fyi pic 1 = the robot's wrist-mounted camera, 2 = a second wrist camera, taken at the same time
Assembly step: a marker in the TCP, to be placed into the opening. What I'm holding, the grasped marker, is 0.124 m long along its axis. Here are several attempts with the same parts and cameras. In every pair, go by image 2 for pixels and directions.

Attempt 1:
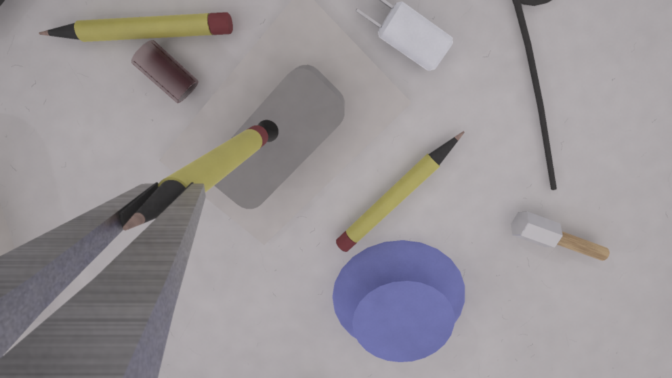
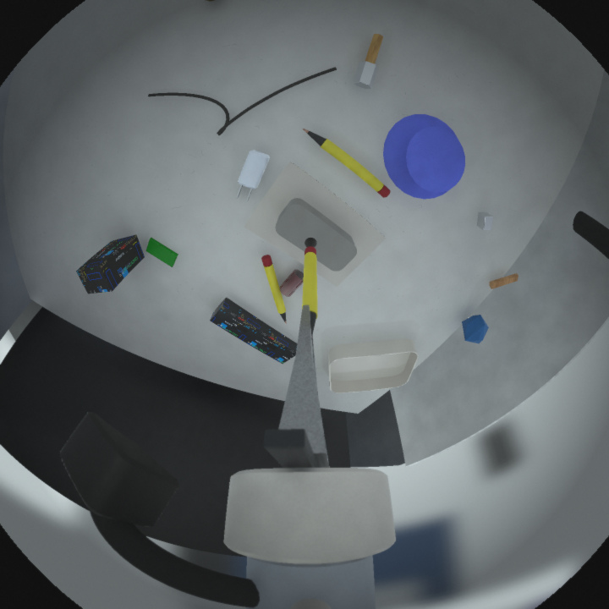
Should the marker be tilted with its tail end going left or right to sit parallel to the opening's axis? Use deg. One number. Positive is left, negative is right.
-1
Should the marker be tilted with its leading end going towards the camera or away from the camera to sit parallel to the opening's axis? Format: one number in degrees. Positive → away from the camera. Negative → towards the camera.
6

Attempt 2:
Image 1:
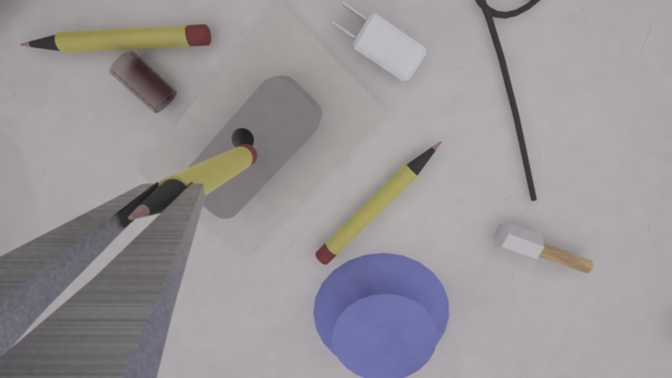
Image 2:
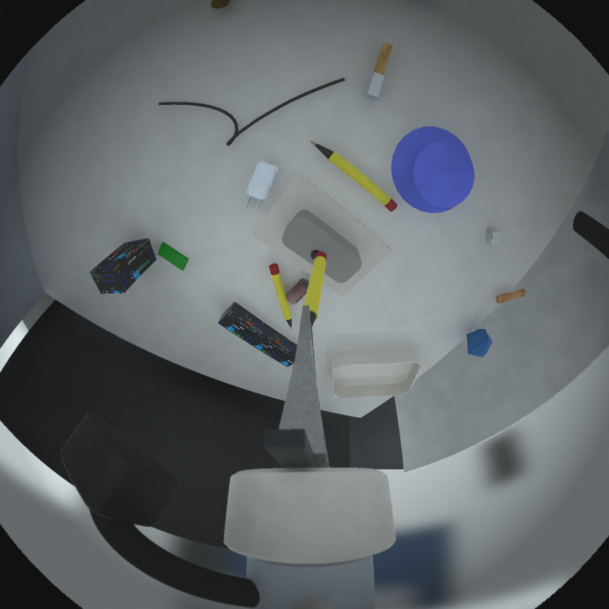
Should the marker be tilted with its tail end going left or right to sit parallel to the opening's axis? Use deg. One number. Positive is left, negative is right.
-4
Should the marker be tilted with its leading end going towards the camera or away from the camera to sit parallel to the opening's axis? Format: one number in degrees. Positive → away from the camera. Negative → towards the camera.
2

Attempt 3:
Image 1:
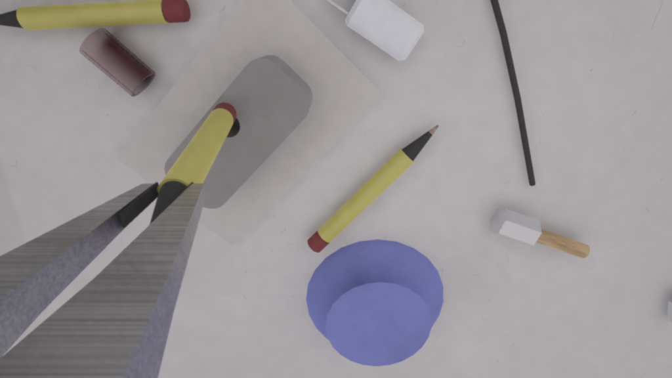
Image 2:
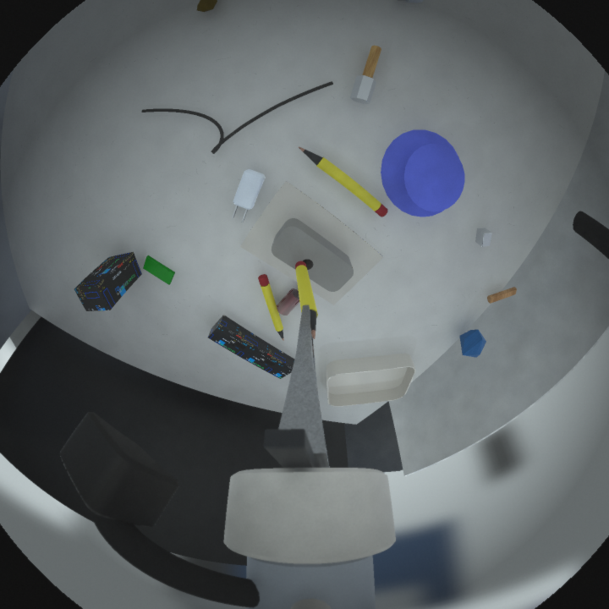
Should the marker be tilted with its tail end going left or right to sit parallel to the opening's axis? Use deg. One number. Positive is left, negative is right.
5
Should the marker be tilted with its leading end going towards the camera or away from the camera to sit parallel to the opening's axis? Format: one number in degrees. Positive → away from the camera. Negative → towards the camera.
-5

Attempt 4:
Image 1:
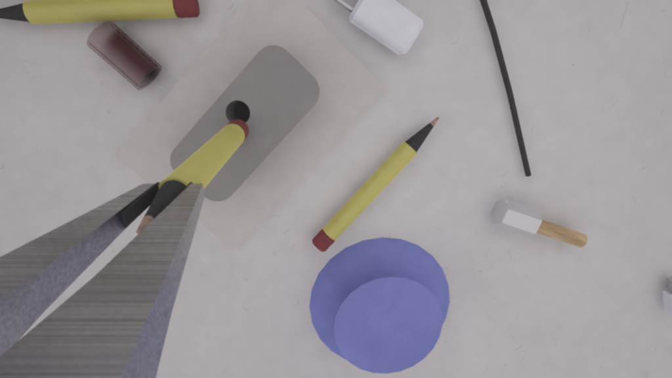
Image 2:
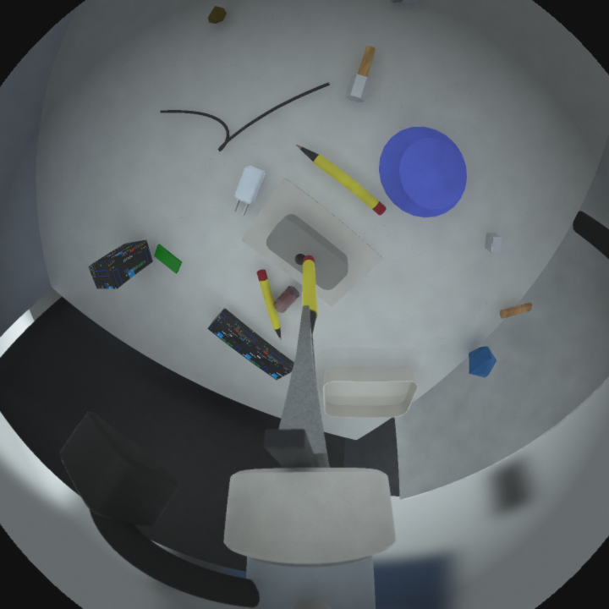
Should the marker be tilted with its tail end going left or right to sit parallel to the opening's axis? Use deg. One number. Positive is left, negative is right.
9
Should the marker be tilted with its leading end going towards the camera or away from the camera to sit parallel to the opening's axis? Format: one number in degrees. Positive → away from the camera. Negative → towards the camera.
1

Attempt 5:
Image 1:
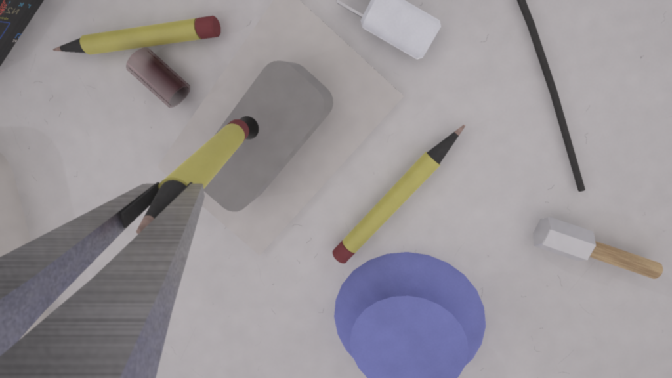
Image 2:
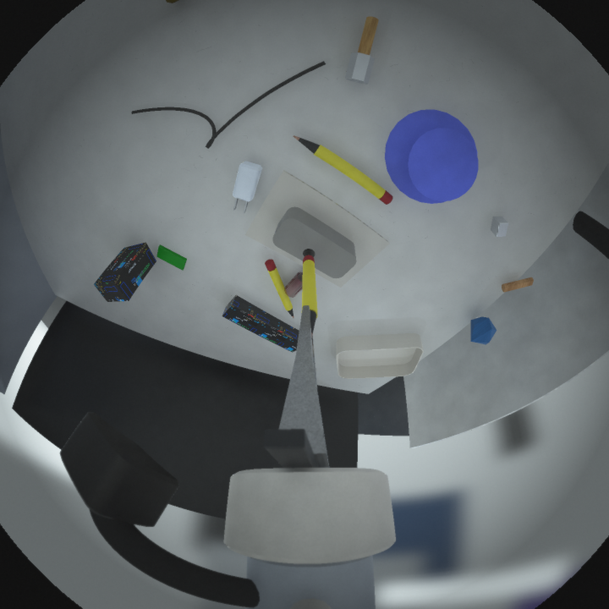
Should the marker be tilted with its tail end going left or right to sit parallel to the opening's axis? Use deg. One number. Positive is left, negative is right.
4
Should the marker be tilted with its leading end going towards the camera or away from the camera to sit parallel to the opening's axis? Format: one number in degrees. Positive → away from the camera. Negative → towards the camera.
-11
